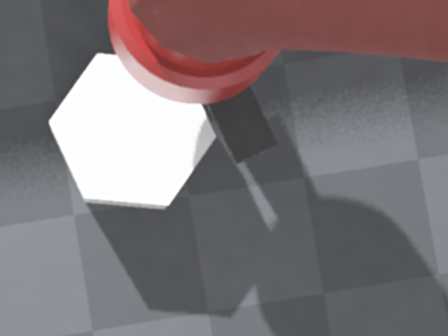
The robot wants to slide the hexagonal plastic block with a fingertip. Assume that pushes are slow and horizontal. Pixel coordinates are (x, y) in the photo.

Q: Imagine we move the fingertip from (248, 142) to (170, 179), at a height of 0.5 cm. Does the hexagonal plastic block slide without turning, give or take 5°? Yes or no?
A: No
